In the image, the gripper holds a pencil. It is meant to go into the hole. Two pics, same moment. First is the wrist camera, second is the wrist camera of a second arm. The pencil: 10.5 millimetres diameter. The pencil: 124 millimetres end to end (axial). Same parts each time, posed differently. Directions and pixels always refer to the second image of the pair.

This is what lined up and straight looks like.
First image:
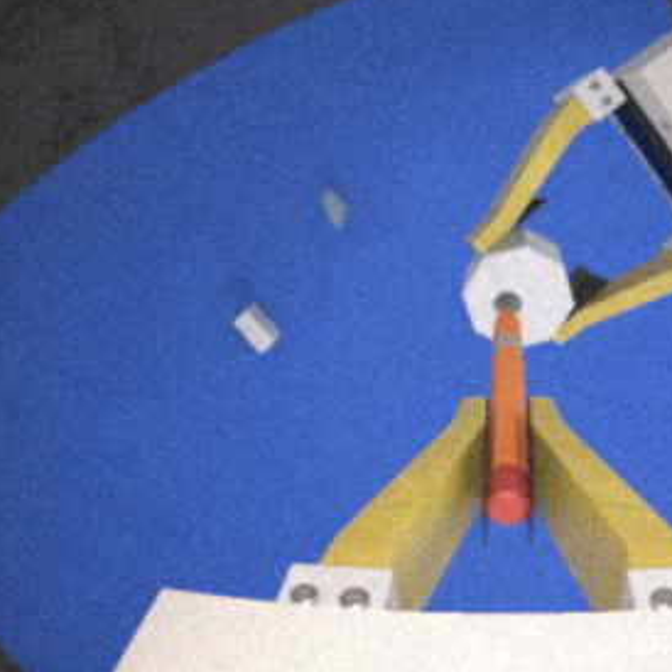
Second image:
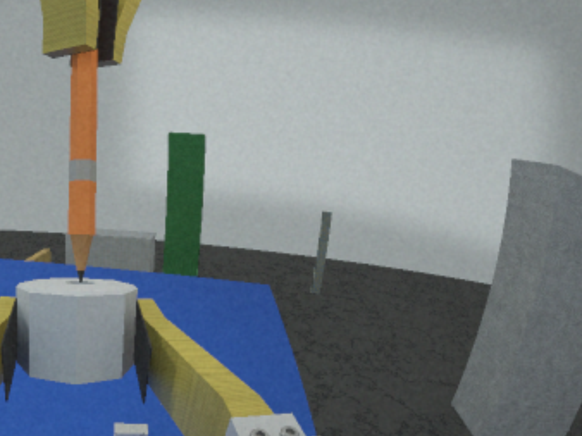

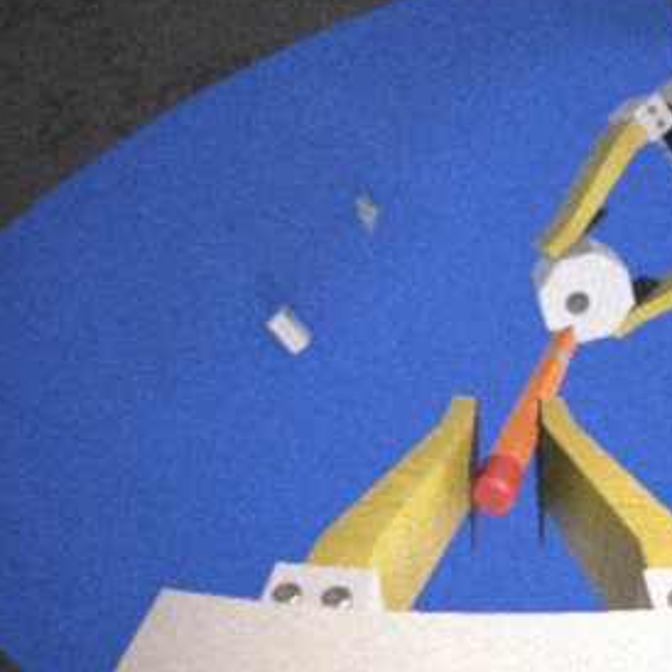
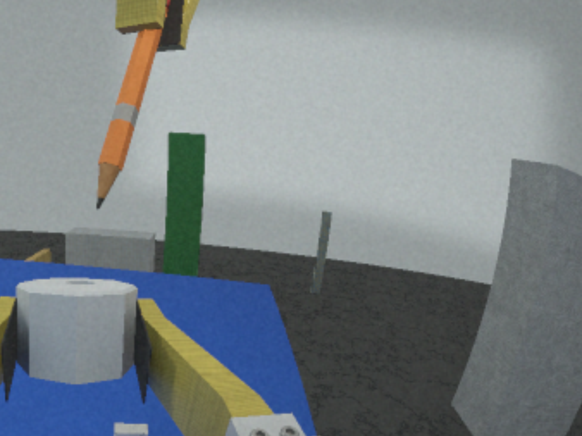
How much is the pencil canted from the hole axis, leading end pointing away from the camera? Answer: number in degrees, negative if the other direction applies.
-11
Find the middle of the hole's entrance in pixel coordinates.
(80, 282)

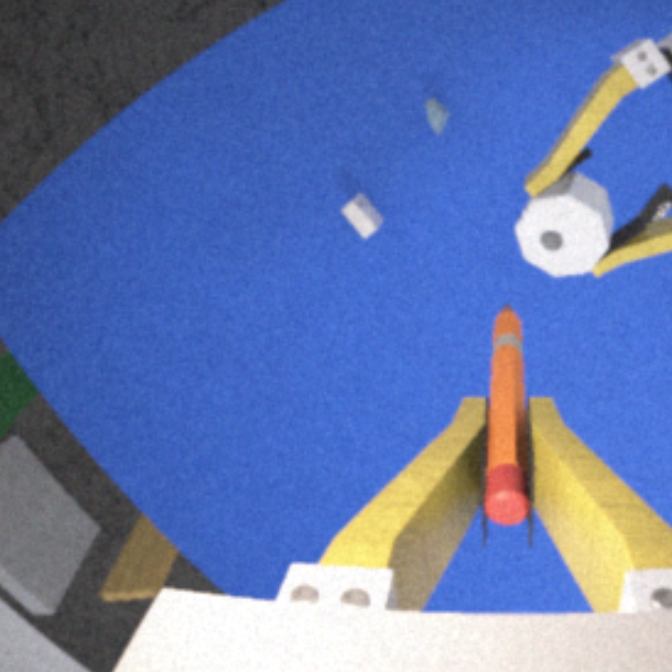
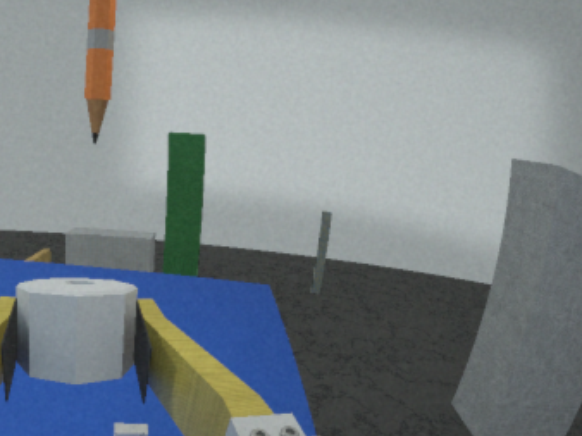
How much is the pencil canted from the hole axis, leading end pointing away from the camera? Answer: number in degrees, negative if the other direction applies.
19
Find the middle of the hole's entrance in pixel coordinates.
(80, 282)

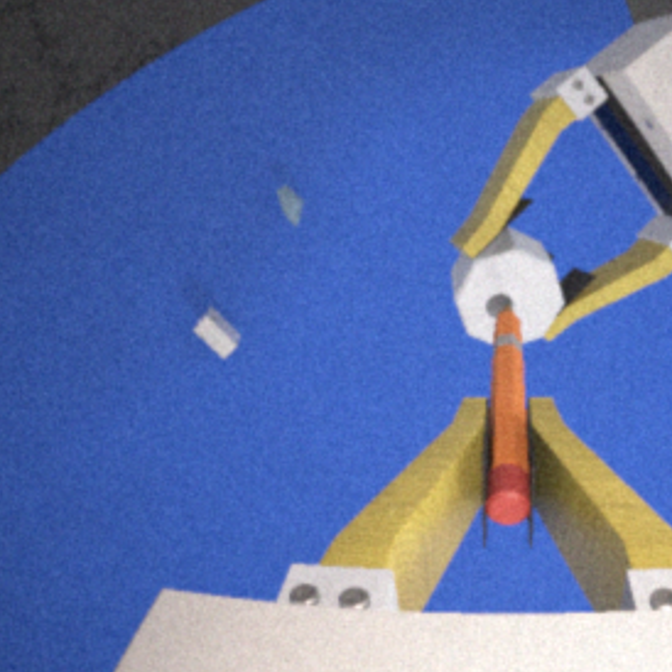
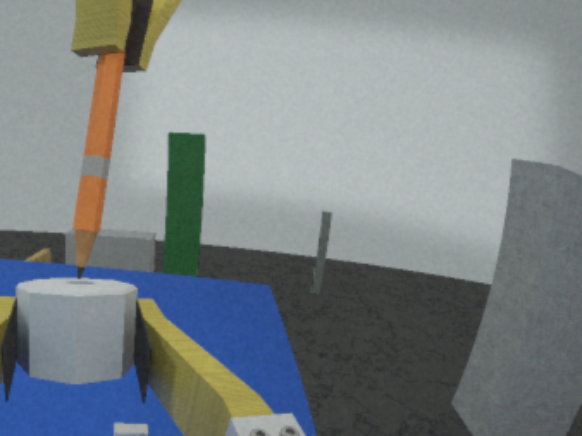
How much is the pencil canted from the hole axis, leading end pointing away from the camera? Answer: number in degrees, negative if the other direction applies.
-4
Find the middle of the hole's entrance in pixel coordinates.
(80, 282)

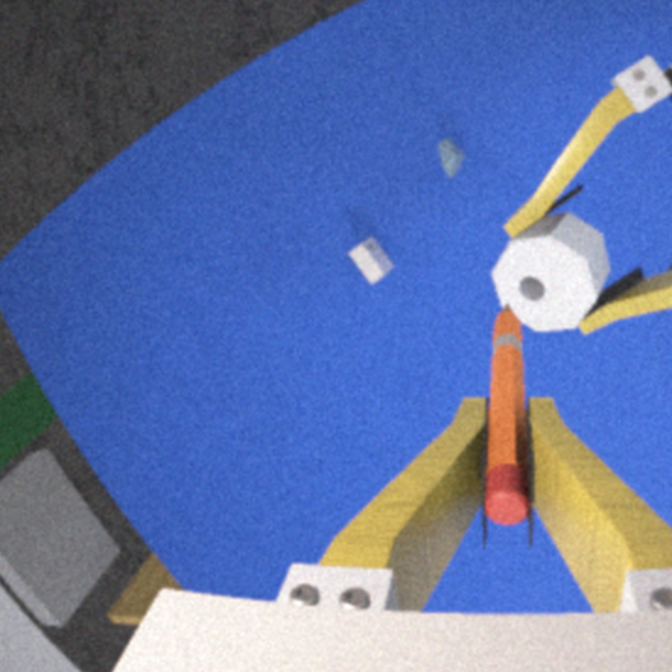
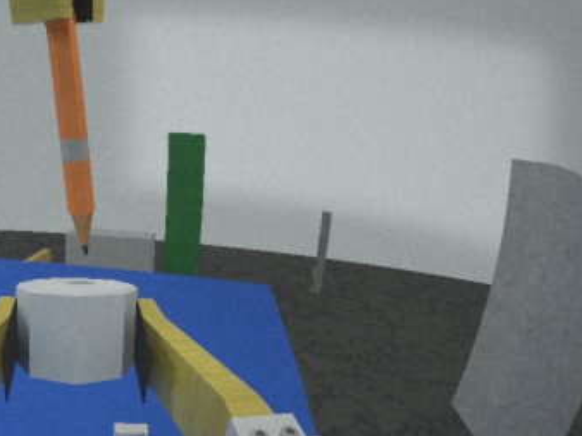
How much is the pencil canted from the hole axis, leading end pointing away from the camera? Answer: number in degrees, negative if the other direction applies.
20
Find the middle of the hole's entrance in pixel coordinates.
(80, 282)
